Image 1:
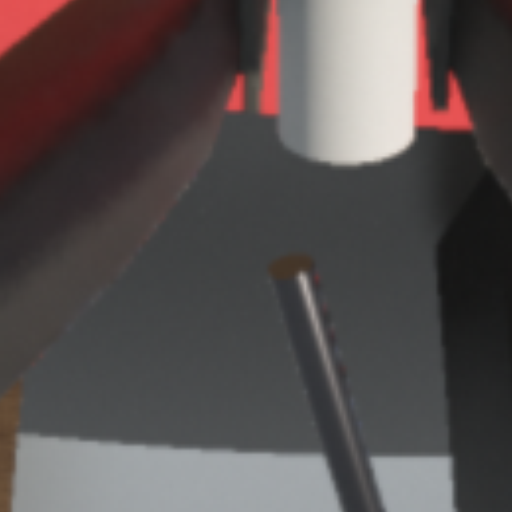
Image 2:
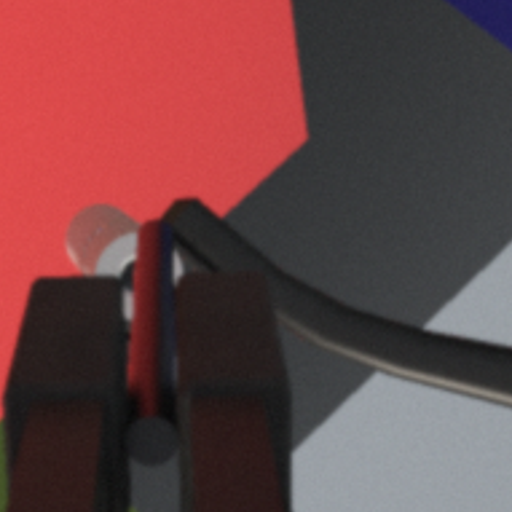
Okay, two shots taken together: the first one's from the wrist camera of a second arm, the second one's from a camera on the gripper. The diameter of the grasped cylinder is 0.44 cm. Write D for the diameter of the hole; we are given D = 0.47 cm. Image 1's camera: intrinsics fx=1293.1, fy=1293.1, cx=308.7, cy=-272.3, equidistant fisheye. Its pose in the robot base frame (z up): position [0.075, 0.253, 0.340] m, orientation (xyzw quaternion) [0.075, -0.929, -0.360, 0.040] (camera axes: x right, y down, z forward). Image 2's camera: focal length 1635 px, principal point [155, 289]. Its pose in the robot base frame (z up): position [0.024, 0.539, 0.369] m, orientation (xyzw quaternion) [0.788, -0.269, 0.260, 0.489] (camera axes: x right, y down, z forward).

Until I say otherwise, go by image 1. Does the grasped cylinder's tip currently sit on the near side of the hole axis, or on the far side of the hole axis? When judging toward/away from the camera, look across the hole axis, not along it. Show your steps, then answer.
Leading end at [290, 266], hole at [345, 131]
Gap along the axis ≈ 16.9 mm
Pushed straight in, it lands at [288, 107]
Its miss has a component of 23.7 px to the far side
Scale that way ≈ 5.16 px/mm
Offset = 23.7 / 5.16 = 4.6 mm
Final answer: far side
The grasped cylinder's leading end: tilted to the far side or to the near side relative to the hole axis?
far side
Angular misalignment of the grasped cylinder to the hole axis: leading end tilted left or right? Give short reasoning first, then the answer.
Leading end at [290, 266]
30 mm back along its center line: [358, 494]
If it were straight, that would be at [294, 495]
The difference has a component of 64.5 px right
At about 9.68 px/mm, that's 64.5 / 9.68 = 6.7 mm
Its tail end leans asin(6.7 / 30) = 13° that way, so its leading end points left
Final answer: left
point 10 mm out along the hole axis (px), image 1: [345, 230]
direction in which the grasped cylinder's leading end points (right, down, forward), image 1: [-0.23, -0.96, -0.13]
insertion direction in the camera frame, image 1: [-0.01, -0.99, -0.17]
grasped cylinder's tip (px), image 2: [155, 236]
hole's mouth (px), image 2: [139, 276]
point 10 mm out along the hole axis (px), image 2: [148, 286]
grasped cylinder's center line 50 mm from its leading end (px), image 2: [152, 389]
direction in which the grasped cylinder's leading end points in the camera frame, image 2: [0.00, -0.30, 0.95]
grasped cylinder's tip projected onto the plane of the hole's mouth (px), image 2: [138, 224]
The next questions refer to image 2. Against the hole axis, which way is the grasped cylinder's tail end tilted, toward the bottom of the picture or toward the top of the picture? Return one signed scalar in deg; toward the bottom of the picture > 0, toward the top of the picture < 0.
10
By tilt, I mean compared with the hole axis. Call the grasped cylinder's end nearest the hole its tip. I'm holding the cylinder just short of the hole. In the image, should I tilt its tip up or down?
Down
